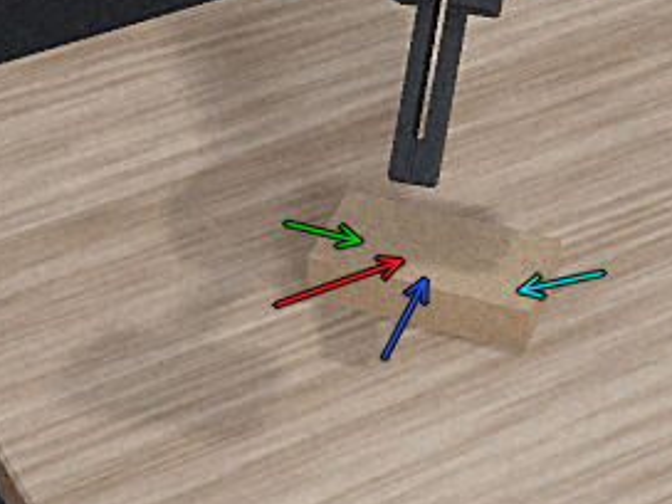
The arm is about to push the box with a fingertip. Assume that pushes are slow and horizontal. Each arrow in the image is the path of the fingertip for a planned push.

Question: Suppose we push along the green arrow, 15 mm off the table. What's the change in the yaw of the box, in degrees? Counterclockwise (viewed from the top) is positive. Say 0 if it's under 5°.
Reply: 0
